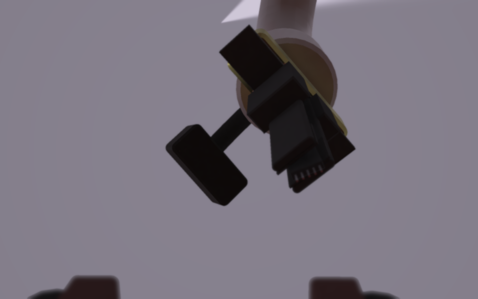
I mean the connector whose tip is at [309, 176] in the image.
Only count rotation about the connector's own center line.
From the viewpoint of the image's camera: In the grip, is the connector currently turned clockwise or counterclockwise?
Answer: clockwise
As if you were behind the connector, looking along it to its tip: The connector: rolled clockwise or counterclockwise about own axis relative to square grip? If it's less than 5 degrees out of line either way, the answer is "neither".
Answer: counterclockwise
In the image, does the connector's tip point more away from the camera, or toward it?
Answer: toward
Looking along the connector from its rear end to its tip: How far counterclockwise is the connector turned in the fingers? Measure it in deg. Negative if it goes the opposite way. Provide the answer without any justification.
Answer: 18.5
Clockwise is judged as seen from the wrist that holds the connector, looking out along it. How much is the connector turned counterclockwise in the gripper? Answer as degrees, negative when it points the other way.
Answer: 18.5
